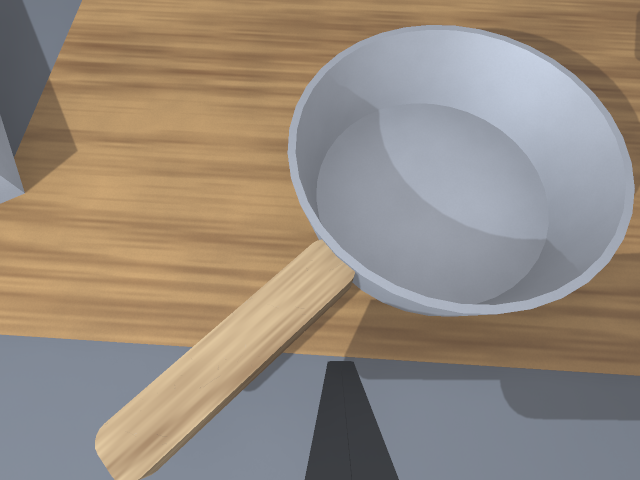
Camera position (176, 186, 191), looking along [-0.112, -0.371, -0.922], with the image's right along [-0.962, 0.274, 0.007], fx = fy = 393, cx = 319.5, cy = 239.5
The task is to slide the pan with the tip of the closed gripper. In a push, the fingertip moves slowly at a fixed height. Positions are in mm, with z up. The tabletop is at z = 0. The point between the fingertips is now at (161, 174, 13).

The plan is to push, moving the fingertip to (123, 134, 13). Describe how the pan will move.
It slides along with almost no turn.

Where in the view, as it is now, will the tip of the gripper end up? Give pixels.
(392, 259)

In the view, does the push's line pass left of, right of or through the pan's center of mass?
Through it
